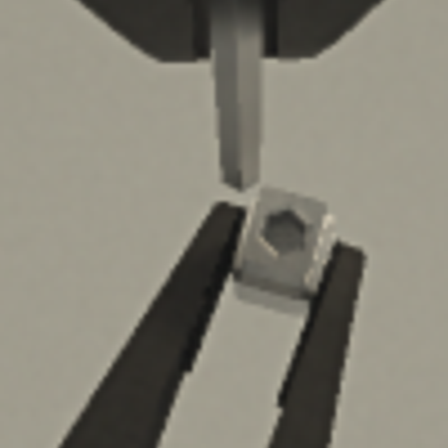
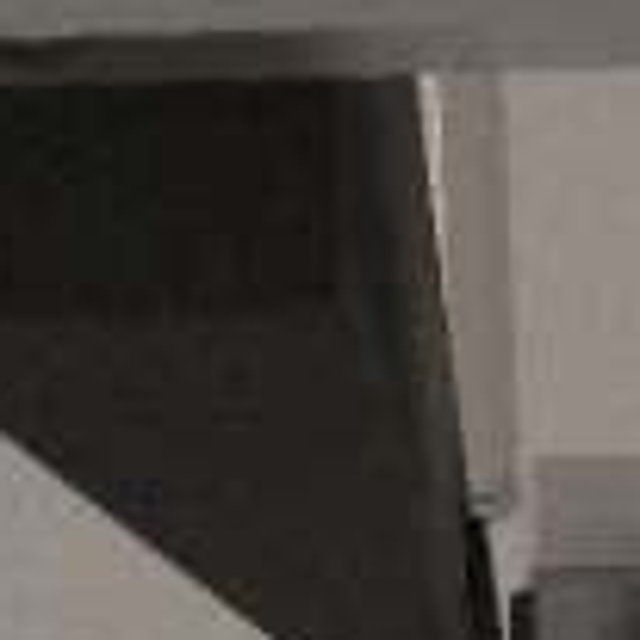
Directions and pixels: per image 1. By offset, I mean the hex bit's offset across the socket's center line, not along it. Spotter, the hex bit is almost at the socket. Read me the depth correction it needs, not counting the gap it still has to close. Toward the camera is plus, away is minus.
+8 mm
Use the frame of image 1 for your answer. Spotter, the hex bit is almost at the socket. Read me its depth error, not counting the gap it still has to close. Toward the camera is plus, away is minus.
-8 mm
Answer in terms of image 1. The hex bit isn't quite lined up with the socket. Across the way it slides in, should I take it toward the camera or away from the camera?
toward
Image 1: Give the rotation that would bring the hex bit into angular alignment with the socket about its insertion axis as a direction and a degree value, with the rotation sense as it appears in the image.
clockwise 18 deg
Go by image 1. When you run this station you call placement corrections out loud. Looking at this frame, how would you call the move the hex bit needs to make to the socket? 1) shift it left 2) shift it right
2
